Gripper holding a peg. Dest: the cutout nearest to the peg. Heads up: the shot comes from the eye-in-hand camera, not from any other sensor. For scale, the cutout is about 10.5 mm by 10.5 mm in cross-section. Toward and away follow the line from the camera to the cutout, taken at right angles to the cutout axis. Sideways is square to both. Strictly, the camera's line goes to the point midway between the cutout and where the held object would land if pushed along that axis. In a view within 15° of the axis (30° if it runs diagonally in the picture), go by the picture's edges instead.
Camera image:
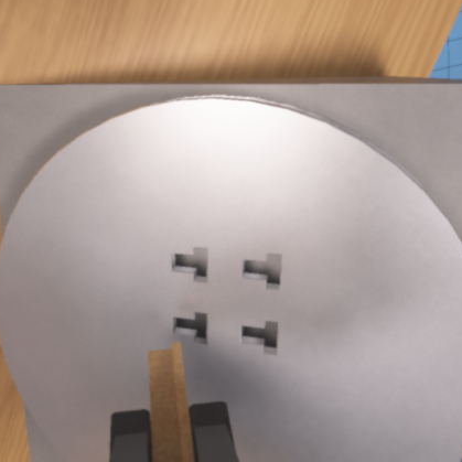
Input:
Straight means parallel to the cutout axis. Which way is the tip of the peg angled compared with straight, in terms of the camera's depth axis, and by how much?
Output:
Toward the camera, 8°
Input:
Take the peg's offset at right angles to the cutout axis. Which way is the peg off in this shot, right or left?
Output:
It's off to the left.
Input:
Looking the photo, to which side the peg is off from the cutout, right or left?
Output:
Left
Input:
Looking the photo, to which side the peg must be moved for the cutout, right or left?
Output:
Right
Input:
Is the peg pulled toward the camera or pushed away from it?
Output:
pushed
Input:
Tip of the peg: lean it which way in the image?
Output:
Right
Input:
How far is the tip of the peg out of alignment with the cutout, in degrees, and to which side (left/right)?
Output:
25 degrees, left
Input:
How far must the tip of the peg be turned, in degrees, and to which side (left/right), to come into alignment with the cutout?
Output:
25 degrees, right
